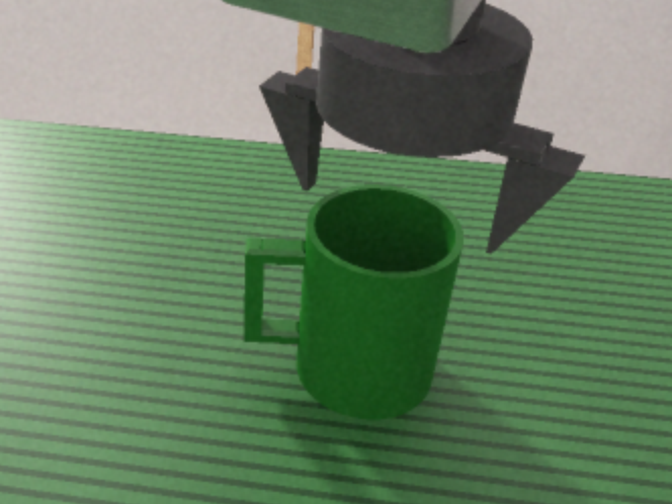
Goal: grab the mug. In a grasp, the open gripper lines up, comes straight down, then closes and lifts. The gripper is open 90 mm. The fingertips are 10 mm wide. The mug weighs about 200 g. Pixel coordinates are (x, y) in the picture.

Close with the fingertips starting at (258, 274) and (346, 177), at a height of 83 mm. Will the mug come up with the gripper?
No
